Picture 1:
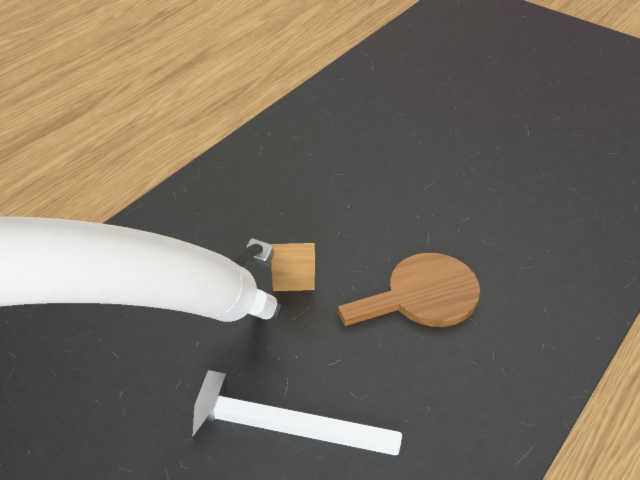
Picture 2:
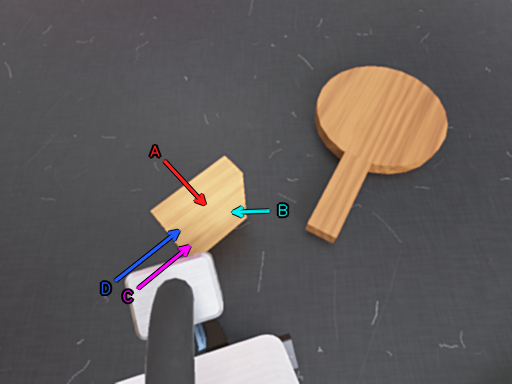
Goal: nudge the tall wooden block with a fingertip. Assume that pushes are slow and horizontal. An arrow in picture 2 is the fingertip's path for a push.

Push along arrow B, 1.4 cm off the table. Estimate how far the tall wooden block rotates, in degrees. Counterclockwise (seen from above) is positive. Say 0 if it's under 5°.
13
